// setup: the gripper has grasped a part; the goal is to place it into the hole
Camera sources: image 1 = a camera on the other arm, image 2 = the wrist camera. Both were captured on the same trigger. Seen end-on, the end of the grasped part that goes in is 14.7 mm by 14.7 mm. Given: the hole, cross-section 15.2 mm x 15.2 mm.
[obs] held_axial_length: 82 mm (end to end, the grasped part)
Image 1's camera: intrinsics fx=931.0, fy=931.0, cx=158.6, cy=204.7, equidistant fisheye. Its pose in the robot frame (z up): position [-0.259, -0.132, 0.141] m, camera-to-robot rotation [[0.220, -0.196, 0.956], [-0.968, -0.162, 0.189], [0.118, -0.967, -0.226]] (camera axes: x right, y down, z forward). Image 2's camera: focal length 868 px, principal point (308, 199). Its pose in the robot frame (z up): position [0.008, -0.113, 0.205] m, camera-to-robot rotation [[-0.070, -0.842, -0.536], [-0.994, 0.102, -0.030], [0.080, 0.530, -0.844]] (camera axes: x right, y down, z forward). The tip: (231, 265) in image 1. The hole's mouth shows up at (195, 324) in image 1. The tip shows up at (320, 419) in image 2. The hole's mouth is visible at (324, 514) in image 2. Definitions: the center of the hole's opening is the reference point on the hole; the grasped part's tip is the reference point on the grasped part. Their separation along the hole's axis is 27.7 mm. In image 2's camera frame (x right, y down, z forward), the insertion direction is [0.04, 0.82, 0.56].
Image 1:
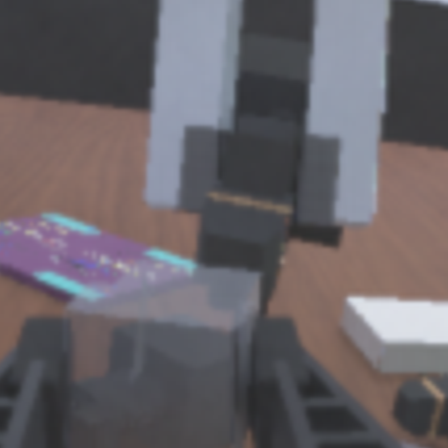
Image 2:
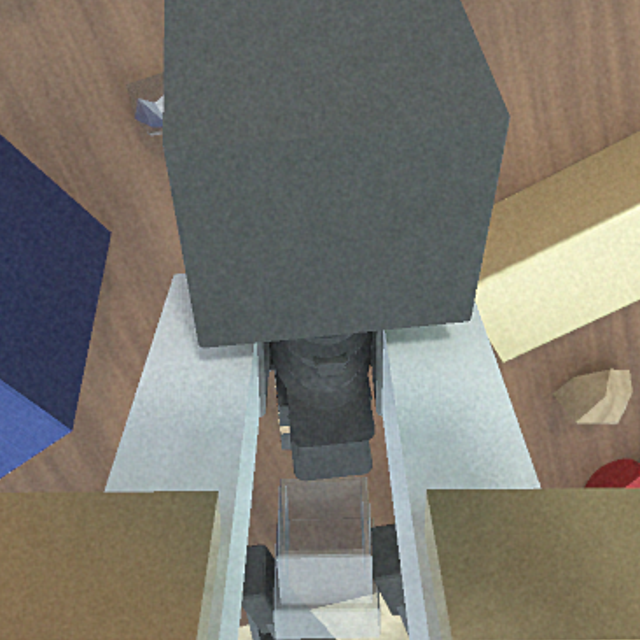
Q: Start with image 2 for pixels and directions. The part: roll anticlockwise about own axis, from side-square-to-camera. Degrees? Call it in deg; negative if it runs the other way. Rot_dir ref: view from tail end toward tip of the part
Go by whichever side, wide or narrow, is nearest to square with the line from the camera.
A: 6

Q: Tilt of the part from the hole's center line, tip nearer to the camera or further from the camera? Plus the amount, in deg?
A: 11° further

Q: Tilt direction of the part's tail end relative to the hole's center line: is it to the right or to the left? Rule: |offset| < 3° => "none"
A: none

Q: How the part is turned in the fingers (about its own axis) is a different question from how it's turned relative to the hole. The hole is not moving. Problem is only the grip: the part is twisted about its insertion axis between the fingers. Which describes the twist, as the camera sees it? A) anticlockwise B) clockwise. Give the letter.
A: A

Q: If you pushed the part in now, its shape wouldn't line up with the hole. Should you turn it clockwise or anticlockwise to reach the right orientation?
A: Turn it clockwise.

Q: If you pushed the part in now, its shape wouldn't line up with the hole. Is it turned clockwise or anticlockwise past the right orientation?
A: It's turned anticlockwise past it.

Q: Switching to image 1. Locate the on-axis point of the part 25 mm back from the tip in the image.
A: (258, 206)

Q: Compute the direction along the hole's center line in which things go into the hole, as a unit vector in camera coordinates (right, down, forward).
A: [-0.25, 0.23, -0.94]

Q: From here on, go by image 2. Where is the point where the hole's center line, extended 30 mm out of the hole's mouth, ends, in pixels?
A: (319, 408)

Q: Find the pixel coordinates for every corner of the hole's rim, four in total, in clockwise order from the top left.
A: (286, 482), (361, 481), (364, 549), (283, 550)

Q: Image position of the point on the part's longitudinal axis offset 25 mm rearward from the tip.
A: (319, 334)

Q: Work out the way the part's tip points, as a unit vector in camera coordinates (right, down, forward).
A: [0.02, 0.70, 0.71]

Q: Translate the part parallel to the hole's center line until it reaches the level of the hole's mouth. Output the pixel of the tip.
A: (324, 517)

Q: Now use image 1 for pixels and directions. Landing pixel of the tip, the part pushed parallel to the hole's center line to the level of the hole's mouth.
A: (196, 321)

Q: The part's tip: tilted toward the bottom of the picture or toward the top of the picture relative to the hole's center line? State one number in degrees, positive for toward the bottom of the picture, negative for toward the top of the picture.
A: 11

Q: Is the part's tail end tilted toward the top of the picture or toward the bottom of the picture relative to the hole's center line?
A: up
